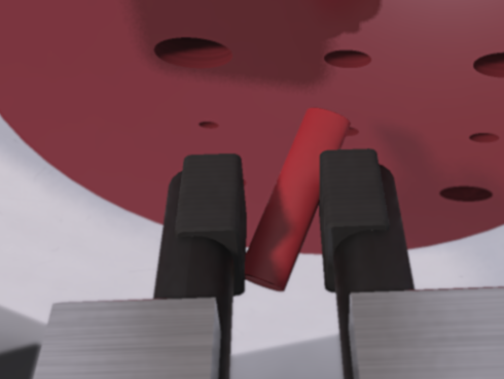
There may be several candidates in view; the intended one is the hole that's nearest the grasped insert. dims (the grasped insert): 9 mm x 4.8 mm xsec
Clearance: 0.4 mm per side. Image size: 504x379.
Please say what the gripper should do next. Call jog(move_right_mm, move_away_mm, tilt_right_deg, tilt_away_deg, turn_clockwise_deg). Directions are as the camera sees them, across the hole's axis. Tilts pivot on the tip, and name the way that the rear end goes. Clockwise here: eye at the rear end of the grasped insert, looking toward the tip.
jog(3.0, -0.2, 16, -8, -1)
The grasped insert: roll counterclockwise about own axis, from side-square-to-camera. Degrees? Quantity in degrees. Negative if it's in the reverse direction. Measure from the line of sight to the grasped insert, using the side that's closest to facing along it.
11
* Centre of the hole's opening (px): [347, 59]
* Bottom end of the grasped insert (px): [329, 116]
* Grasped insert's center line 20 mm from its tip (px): [292, 206]
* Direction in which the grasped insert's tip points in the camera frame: [0.36, -0.85, 0.38]
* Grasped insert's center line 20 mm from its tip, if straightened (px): [322, 205]
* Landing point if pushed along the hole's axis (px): [333, 59]
